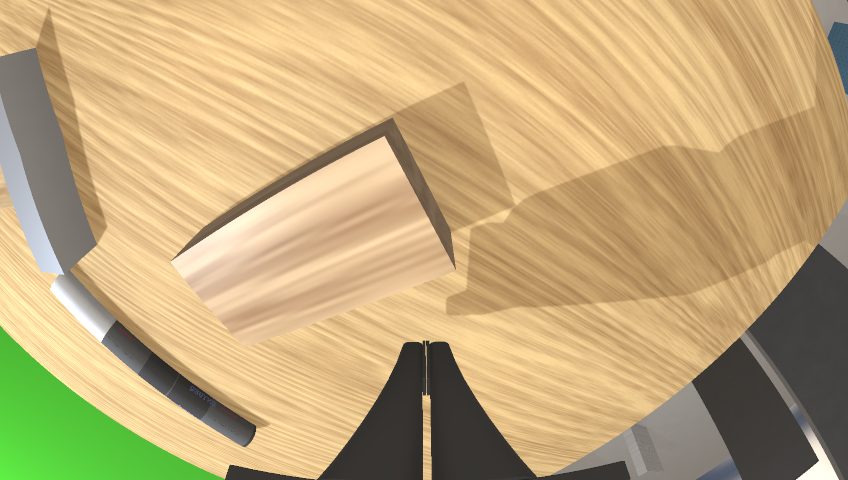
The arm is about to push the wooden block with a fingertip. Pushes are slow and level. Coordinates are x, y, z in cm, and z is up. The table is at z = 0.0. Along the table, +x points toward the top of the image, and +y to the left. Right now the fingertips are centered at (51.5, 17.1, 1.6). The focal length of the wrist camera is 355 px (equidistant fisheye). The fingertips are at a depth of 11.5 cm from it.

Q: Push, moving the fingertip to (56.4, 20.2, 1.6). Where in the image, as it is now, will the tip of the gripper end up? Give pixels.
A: (308, 217)

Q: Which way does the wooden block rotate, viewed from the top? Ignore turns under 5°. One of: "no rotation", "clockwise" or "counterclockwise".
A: counterclockwise

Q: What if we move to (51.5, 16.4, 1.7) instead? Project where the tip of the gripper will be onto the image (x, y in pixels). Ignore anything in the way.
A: (446, 350)

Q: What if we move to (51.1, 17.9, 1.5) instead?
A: (402, 354)

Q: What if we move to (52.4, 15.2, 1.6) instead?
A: (487, 329)

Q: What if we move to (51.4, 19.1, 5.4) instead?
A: (352, 450)

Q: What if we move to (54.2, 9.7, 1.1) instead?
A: (642, 268)

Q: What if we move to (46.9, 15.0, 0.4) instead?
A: (473, 395)
